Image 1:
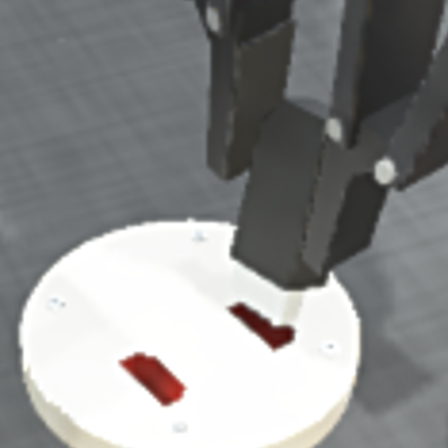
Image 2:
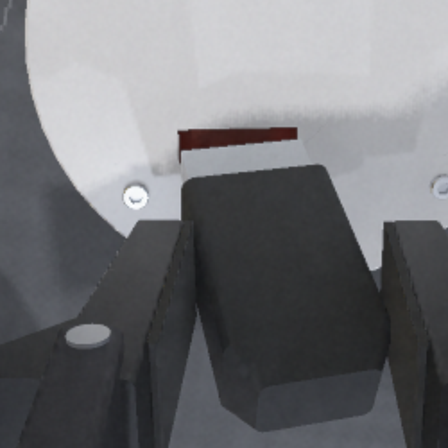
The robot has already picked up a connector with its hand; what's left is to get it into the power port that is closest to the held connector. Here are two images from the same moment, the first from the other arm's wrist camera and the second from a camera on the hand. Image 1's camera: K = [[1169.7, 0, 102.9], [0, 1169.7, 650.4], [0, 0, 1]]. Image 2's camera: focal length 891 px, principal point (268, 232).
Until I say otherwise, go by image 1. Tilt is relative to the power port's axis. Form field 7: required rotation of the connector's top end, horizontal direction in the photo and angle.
Left, 8.1°
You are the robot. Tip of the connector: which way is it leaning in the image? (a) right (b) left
b
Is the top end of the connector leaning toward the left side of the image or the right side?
Right side
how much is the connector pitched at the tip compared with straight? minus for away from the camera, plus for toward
+19.9°
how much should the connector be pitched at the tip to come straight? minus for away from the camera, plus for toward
-19.9°
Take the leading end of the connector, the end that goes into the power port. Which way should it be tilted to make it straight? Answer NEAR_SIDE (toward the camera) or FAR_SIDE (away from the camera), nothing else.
FAR_SIDE
